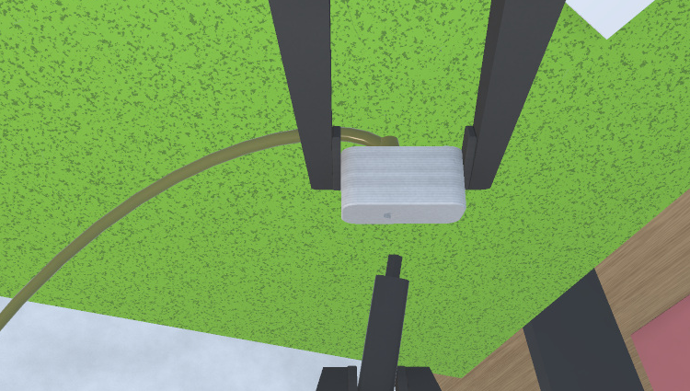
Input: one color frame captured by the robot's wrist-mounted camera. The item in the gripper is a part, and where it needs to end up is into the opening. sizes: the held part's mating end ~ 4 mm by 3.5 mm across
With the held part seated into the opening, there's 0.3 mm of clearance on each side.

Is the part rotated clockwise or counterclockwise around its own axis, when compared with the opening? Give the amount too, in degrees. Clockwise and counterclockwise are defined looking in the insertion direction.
Unclear from this view: somewhere between 12 degrees clockwise and 17 degrees counterclockwise. I'd look again from closer, or from another side.

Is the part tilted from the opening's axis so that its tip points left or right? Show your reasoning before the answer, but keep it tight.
Tip at (395, 256)
30 mm back along its center line: (376, 378)
If it were straight, that would be at (399, 380)
The difference has a component of 22.6 px left
At about 4.31 px/mm, that's 22.6 / 4.31 = 5.2 mm
Its rear end leans asin(5.2 / 30) = 10° that way, so its tip points right
Final answer: Right
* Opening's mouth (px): (391, 215)
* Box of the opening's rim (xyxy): [383, 212, 399, 218]
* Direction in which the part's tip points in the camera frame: [0.17, -0.92, 0.34]
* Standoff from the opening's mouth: 11.9 mm
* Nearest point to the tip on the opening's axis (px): (392, 259)
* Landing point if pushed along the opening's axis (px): (393, 211)
